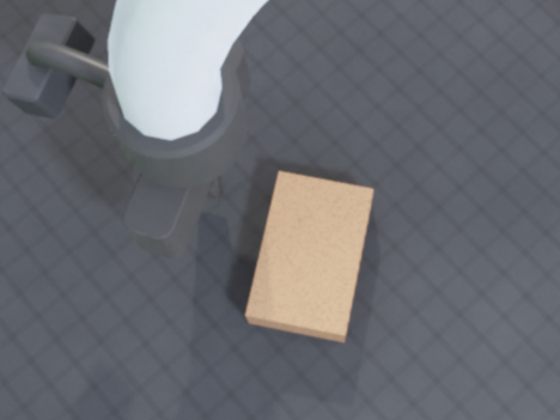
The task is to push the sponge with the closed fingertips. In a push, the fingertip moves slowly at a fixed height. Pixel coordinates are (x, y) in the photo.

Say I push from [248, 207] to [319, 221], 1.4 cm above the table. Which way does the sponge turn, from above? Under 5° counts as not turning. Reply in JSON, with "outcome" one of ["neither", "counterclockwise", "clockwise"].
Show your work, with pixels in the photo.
In the photo, it goes mostly right.
The center of mass is at [311, 256].
The push's line passes above the center of mass.
Pushing right, above the center of mass, turns it clockwise.
Answer: {"outcome": "clockwise"}
